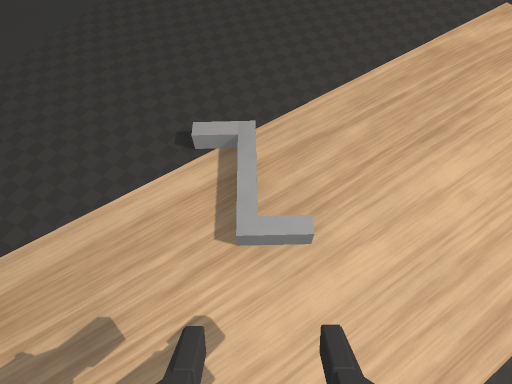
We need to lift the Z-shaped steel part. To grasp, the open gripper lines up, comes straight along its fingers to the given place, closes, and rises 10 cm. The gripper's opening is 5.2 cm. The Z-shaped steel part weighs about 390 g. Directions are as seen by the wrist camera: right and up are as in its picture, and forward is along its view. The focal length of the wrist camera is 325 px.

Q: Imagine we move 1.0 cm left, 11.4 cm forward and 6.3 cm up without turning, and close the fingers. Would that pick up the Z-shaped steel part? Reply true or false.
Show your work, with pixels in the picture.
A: Open fingertips: [215, 197] and [279, 196]
Their height above the table: 0.0 cm
Way in: a finger hits the Z-shaped steel part at [293, 223].
Answer: false

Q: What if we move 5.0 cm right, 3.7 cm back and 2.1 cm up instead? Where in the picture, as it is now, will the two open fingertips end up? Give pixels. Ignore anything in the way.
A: [336, 327] and [489, 325]

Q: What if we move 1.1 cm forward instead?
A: [208, 330] and [315, 329]
